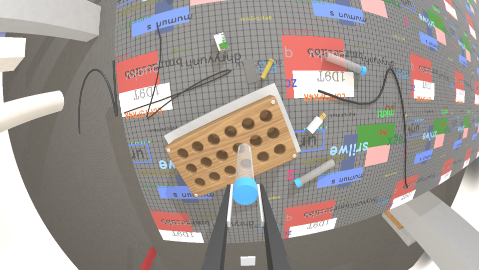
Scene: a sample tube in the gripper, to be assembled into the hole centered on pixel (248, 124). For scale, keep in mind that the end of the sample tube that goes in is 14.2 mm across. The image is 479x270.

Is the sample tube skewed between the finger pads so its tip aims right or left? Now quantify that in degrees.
0°
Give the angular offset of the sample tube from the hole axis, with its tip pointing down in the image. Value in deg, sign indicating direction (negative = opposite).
-2
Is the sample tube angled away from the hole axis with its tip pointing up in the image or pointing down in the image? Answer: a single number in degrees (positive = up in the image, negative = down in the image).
+2
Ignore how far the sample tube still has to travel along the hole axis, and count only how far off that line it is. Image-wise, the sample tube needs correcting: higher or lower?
Higher
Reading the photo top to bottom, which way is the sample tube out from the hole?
Toward the bottom
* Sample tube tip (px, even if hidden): (244, 149)
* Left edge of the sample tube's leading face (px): (238, 149)
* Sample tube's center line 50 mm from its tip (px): (244, 171)
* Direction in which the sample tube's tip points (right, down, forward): [0.02, -0.30, 0.95]
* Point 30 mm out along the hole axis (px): (249, 130)
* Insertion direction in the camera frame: [0.01, -0.27, 0.96]
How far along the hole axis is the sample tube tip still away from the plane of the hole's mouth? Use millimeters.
Hard to tell when looking along the axis: probably 31 to 55 mm. A look from the side would settle it.
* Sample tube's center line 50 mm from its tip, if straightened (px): (245, 170)
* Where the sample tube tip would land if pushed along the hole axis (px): (243, 137)
